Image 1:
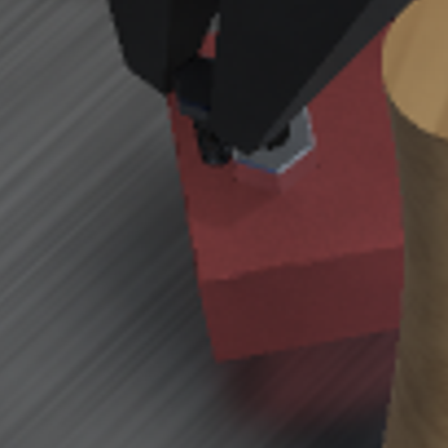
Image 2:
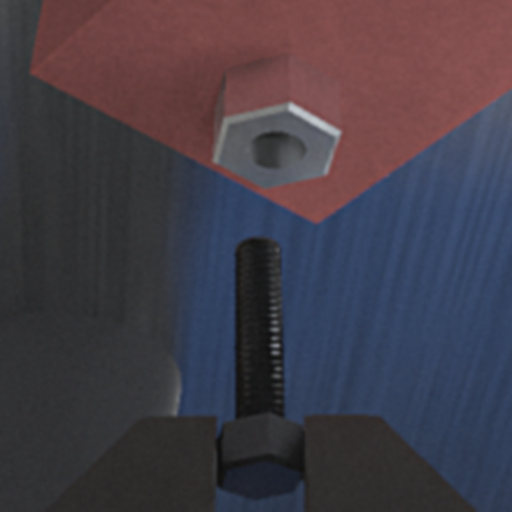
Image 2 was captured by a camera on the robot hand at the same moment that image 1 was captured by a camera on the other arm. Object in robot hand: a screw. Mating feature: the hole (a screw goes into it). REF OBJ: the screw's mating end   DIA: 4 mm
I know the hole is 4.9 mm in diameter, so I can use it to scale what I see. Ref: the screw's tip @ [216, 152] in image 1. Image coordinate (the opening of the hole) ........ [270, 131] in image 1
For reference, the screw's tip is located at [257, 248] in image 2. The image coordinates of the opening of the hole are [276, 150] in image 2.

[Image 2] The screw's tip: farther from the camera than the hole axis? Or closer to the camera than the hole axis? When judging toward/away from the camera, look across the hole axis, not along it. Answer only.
farther

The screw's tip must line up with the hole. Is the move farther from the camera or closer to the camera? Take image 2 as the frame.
closer

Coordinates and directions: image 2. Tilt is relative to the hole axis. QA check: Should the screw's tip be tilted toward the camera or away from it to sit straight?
The tip should be tilted 2° away from the camera.

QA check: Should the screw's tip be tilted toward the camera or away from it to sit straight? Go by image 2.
The tip should be tilted 2° away from the camera.
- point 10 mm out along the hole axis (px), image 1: [264, 92]
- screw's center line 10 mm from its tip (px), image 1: [209, 116]
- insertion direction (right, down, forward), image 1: [-0.04, 0.43, 0.90]
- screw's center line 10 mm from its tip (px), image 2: [259, 360]
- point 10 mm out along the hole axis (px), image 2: [276, 254]
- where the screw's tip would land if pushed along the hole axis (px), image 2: [258, 205]
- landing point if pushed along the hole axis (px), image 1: [219, 168]

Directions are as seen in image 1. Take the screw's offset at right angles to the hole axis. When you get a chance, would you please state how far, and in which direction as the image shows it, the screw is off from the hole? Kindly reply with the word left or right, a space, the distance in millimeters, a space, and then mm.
left 7 mm

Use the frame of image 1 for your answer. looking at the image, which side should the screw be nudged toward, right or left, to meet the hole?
right
